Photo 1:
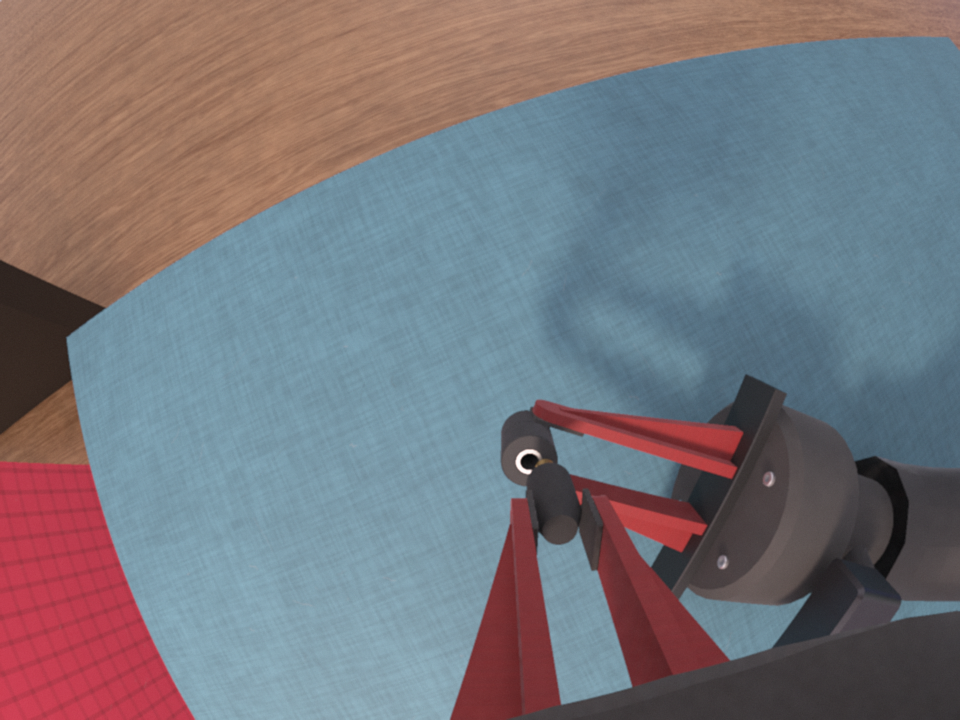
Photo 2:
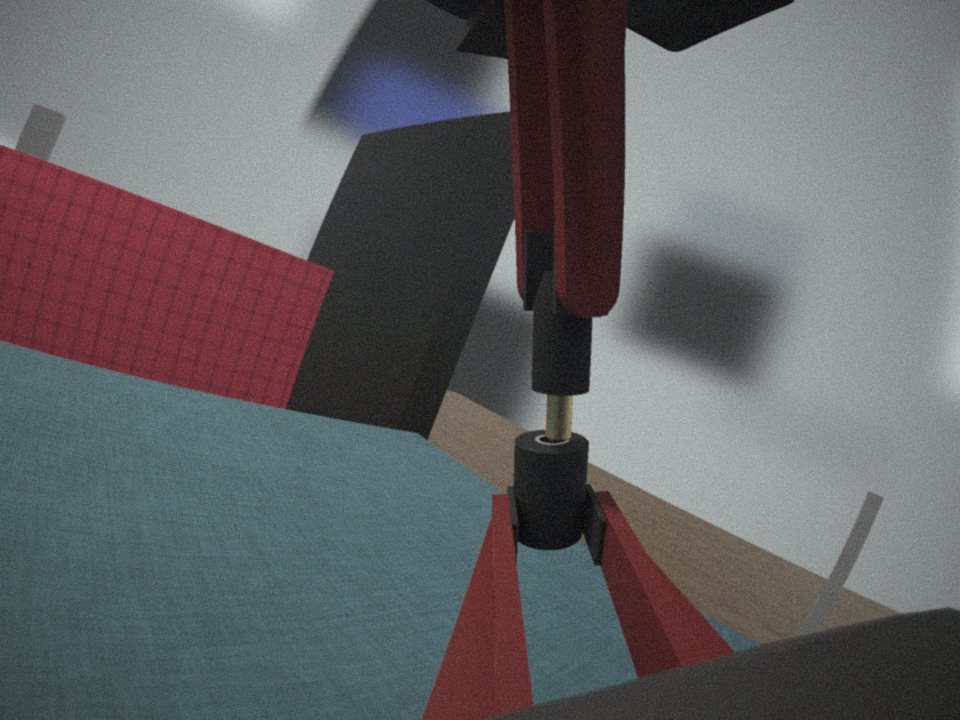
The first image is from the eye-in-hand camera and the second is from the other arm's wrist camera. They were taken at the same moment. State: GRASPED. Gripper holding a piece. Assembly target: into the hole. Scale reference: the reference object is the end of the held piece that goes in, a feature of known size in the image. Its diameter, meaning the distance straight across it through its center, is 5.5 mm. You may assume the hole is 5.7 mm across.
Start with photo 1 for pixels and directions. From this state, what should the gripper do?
Shift the piece 4.1 mm to the left and 1.7 mm nearer to the camera. Then push it straight in.
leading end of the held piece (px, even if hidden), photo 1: (544, 466)
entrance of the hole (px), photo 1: (529, 461)
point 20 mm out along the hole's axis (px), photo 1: (533, 493)
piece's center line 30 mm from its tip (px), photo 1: (557, 518)
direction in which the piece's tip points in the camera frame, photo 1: [0.03, -0.20, 0.98]
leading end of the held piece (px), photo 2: (557, 439)
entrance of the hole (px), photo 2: (551, 439)
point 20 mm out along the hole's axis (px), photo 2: (554, 350)
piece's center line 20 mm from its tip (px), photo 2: (561, 346)
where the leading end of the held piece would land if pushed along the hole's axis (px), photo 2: (557, 445)
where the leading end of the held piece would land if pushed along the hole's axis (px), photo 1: (544, 464)
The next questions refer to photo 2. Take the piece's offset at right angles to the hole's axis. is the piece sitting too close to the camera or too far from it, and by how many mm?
too close to the camera, 4.3 mm
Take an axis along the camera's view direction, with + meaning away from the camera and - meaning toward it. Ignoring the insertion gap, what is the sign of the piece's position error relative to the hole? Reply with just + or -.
-
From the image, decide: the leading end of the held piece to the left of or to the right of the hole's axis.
right
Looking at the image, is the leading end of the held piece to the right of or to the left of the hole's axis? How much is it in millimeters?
right, 1.3 mm
